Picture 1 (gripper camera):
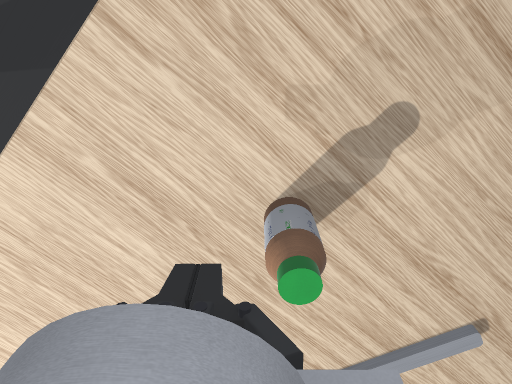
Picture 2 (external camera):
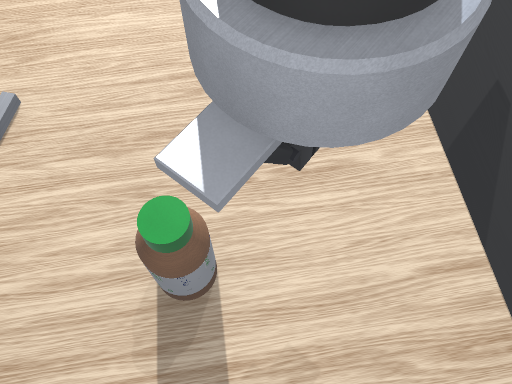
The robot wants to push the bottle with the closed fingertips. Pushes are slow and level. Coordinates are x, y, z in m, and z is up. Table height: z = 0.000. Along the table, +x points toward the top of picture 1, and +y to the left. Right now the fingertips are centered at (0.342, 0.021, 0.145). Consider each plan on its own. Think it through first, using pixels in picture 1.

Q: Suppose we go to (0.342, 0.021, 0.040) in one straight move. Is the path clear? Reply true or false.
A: Path of the gripper's tip: (199, 276) to (222, 187)
Height above the table: 0.145 m to 0.040 m
Nothing is in the way.
Answer: true

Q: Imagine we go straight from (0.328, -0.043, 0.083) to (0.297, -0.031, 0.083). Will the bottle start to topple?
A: Center of mass: (292, 243)
Path: (320, 235) to (298, 276)
The push is 0.083 m up, and the edge of the base is 0.021 m past the center of mass.
Tipping takes table friction over about 0.3, and most tables have more.
Answer: Yes.
